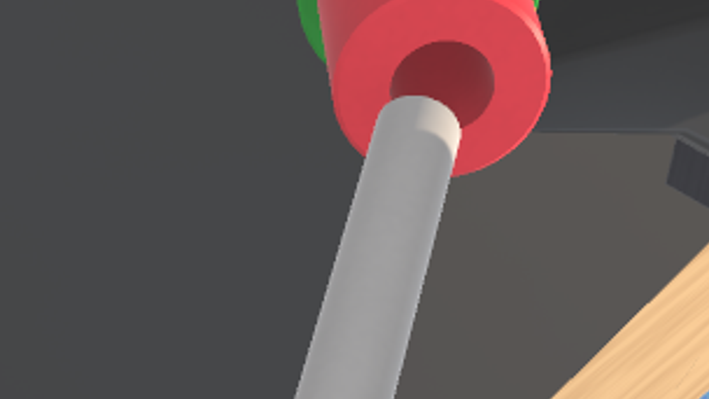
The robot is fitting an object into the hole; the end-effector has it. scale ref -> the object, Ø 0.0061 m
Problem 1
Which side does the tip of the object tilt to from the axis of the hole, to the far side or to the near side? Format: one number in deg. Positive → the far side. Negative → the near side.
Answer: -4
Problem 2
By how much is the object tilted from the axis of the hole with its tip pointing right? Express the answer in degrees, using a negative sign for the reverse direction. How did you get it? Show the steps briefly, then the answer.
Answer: Tip at (418, 129)
20 mm back along its center line: (365, 322)
If it were straight, that would be at (453, 294)
The difference has a component of 92.6 px left
At about 15.39 px/mm, that's 92.6 / 15.39 = 6.0 mm
Its rear end leans asin(6.0 / 20) = 17° that way, so its tip points right
Answer: 17
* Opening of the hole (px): (442, 87)
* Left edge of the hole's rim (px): (390, 100)
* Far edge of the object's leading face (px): (426, 163)
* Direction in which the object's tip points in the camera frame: [0.22, -0.76, 0.62]
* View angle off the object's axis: 40°
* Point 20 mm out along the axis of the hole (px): (478, 244)
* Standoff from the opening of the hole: 4.6 mm
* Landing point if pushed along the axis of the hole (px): (411, 96)
